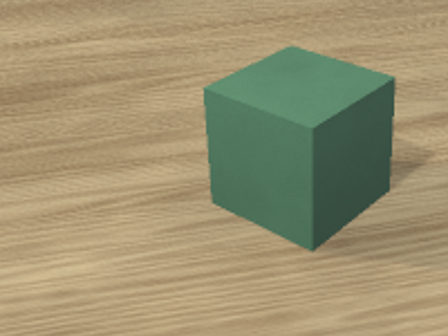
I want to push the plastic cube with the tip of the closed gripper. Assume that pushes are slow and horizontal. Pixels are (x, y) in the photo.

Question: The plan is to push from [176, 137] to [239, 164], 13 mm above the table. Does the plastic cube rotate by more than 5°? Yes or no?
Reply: Yes
